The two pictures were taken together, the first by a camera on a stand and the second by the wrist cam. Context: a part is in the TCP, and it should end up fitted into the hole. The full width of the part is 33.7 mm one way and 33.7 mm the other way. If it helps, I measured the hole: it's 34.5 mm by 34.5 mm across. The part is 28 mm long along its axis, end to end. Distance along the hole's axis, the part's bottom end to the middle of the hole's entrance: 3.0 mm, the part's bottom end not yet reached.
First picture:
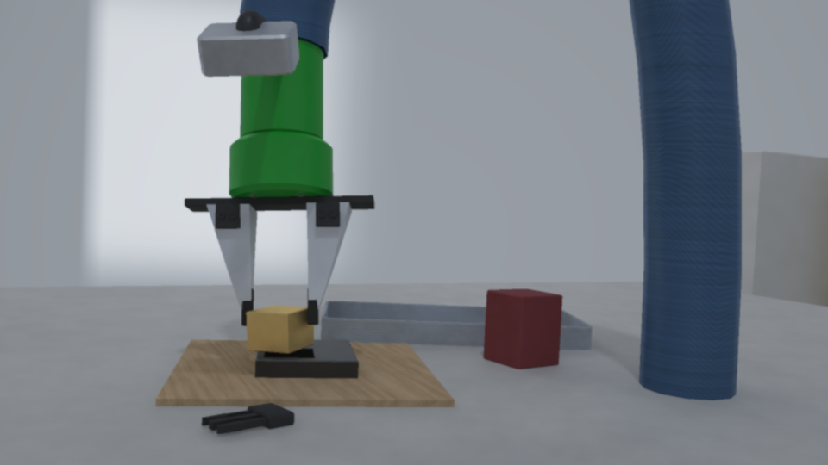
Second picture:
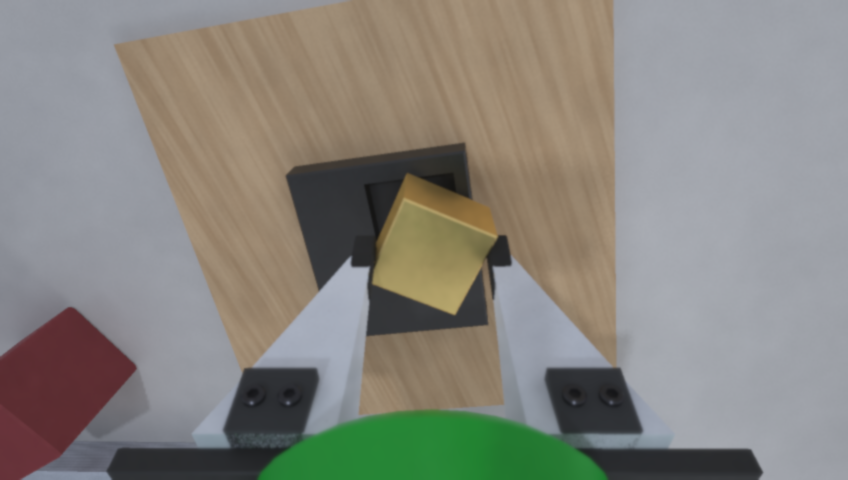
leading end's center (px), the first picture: (281, 347)
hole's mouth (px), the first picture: (289, 352)
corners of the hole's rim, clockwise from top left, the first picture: (264, 347), (312, 348), (314, 358), (263, 357)
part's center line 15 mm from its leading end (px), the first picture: (280, 326)
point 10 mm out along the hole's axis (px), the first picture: (289, 338)
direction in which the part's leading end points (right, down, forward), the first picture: [0.02, 1.00, 0.05]
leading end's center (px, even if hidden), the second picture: (430, 227)
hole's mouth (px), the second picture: (415, 220)
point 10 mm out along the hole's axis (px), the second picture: (413, 230)
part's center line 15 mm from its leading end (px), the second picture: (430, 244)
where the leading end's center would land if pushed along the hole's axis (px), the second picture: (431, 224)
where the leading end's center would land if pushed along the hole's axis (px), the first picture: (281, 351)
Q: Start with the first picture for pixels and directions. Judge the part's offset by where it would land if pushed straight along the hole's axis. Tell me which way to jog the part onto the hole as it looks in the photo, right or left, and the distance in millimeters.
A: Right, 5.7 millimeters
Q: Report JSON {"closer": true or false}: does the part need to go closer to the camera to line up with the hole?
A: {"closer": true}
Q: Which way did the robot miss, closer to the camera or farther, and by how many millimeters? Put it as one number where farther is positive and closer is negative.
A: +2.6 mm
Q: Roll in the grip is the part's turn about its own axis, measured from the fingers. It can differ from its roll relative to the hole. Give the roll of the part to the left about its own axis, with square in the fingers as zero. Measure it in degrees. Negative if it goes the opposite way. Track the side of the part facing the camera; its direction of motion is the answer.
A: +24
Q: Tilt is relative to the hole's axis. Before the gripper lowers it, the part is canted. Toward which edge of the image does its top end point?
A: Left
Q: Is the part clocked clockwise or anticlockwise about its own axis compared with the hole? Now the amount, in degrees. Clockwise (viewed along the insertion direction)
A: 33° clockwise
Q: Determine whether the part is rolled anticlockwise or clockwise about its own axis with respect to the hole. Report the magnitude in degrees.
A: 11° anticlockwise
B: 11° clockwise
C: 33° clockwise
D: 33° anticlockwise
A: C
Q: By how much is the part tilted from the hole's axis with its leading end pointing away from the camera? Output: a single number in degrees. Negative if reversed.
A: 0
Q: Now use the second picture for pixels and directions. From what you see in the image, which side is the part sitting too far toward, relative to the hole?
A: The right
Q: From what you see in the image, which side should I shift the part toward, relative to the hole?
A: The left
